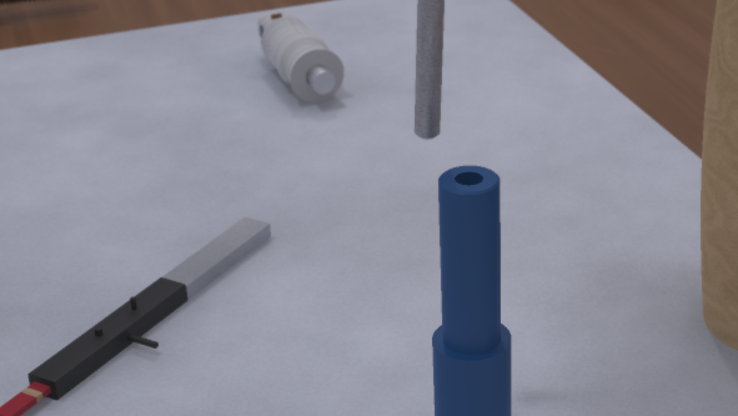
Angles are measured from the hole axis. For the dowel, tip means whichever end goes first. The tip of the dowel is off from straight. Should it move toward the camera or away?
toward
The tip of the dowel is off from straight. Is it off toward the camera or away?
away
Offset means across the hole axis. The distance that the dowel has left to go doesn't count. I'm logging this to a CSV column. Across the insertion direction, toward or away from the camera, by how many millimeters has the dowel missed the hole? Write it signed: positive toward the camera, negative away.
-15.2
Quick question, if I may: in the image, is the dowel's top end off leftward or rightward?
It is off 3° rightward.
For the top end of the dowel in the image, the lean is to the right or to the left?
right
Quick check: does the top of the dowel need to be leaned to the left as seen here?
Yes.
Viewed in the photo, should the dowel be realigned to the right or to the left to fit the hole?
Right
